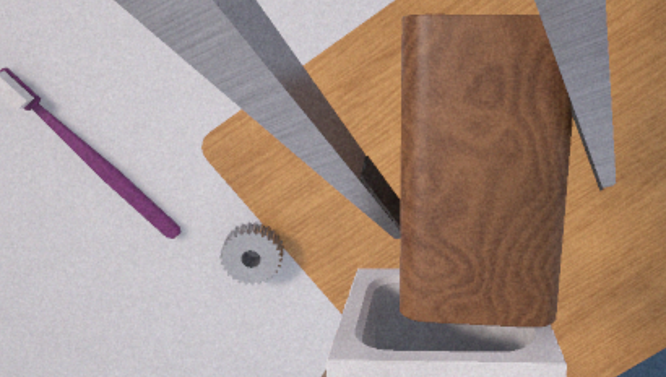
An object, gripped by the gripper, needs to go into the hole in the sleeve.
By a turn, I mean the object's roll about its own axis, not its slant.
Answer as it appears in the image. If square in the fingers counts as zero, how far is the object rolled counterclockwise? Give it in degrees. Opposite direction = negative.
14.8
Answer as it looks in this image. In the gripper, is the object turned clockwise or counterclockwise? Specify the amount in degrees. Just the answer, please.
14.8° counterclockwise
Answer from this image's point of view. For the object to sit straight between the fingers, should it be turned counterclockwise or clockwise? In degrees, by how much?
14.8° clockwise
